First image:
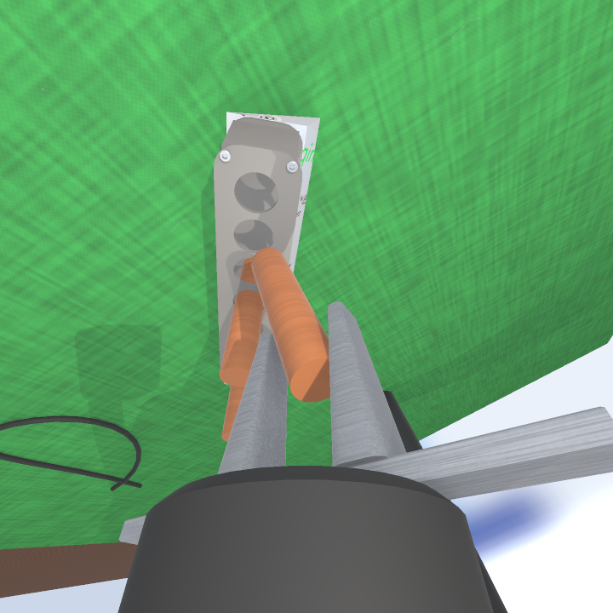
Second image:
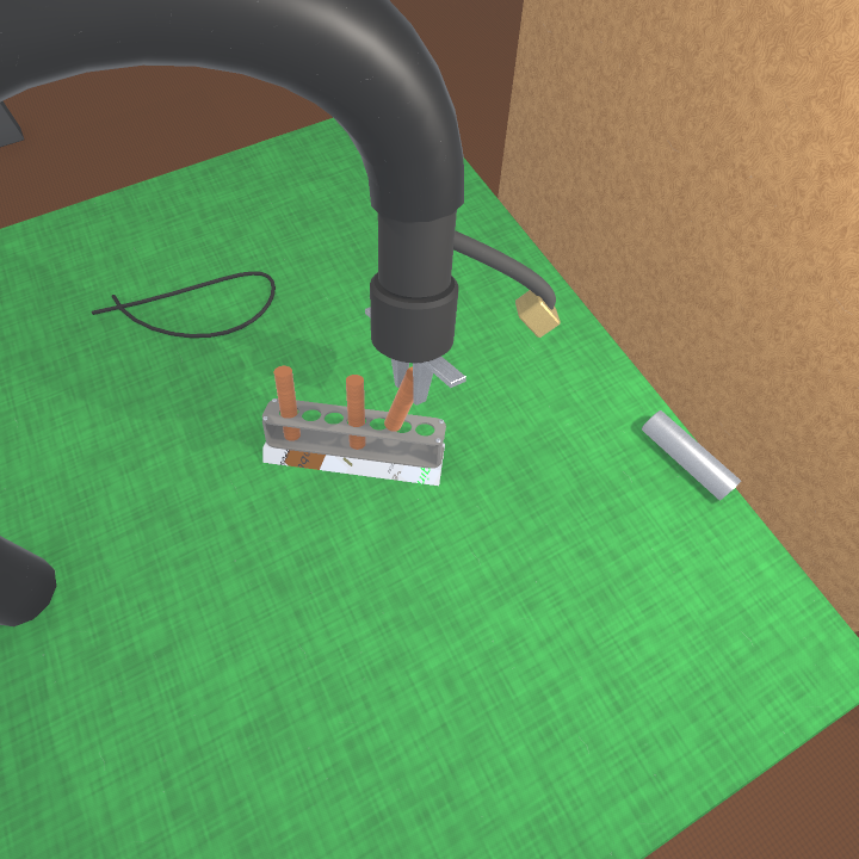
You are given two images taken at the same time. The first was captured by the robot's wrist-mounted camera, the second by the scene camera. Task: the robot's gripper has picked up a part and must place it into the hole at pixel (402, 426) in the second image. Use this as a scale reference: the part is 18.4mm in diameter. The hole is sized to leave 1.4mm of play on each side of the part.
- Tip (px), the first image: [268, 263]
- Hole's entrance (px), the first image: [253, 236]
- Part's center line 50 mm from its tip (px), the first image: [289, 312]
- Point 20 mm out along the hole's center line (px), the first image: [249, 259]
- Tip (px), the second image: [392, 423]
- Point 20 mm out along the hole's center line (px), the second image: [402, 412]
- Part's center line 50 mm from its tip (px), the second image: [404, 398]
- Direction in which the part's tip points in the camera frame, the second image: [-0.28, 0.49, 0.82]
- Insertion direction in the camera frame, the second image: [-0.05, 0.72, 0.69]
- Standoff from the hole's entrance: 10.6 mm
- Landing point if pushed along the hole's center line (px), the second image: [392, 431]
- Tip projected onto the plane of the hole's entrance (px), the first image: [270, 252]
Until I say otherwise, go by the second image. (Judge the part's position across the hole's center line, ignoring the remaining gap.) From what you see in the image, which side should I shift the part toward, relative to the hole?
The right
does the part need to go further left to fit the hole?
no
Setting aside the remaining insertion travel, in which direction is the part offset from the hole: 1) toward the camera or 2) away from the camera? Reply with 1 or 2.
1
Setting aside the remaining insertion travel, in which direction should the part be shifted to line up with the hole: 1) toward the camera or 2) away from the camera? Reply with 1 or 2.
2
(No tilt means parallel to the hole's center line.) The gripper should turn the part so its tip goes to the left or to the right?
So the tip goes to the right.
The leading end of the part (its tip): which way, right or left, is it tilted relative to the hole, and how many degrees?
Left, 13.2°
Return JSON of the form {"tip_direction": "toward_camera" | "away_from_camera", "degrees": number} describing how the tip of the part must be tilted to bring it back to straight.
{"tip_direction": "toward_camera", "degrees": 15.8}
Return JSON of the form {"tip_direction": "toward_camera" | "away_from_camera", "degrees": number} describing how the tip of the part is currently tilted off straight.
{"tip_direction": "away_from_camera", "degrees": 15.8}
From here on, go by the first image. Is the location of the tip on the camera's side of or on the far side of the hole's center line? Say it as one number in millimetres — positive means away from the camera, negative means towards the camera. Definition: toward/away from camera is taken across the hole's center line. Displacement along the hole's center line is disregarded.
8.0
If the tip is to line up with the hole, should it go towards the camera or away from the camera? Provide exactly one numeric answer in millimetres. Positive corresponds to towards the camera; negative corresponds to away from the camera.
8.0
